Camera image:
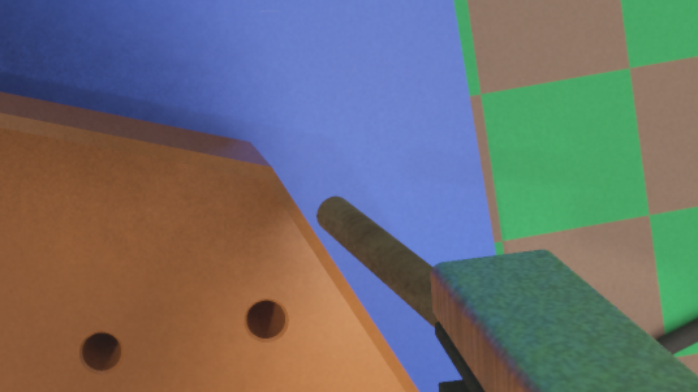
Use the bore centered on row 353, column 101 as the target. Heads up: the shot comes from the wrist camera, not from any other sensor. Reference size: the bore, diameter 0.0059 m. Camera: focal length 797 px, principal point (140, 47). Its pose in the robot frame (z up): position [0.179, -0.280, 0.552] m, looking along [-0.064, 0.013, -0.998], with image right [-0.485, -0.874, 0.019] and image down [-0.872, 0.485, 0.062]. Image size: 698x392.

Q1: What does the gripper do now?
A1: Tilt the gripped peg's tail end 10° left and 11° to the near side, pivoting on its leading end. Shift the gripped peg 37.6 mm left and 13.1 mm to the far side. Then guide it straight in.
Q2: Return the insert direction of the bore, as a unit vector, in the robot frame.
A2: [0.00, 0.00, -1.00]
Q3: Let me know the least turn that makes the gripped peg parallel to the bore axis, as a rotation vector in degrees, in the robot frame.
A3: [-8, 13, 0]
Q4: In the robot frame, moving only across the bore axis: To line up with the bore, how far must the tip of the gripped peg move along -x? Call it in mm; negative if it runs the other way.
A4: 4.8
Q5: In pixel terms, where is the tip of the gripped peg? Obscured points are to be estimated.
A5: (331, 211)
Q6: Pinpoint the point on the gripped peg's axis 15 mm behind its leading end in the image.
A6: (389, 259)
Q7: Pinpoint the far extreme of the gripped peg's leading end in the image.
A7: (333, 223)
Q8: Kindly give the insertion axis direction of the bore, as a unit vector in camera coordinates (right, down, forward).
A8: [-0.02, -0.06, 1.00]
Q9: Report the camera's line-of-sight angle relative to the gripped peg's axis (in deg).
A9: 35
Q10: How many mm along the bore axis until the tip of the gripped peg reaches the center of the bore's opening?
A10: 7.8 mm
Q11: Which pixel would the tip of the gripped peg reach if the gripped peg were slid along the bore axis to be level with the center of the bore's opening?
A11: (317, 197)
